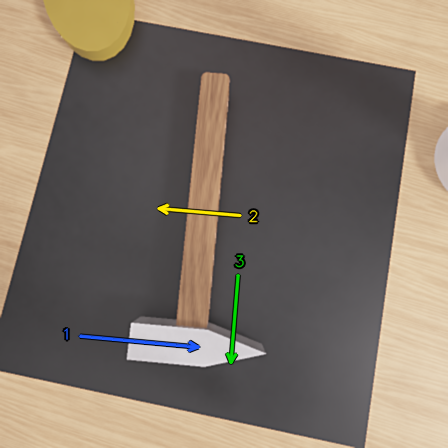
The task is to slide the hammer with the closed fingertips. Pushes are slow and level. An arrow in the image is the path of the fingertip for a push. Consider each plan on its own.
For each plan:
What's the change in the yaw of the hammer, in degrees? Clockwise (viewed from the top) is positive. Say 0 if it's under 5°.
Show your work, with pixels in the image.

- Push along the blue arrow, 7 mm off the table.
Center of mass: [188, 323]
Path: [80, 336] to [197, 347]
Looking along the push, its line passes 20 mm right of the center of mass.
Pushing on the right turns it counterclockwise.
Answer: -23

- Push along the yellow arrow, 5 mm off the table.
Center of mass: [188, 323]
Path: [239, 215] to [159, 208]
Looking along the push, its line passes 95 mm right of the center of mass.
Pushing on the right turns it counterclockwise.
Answer: -32
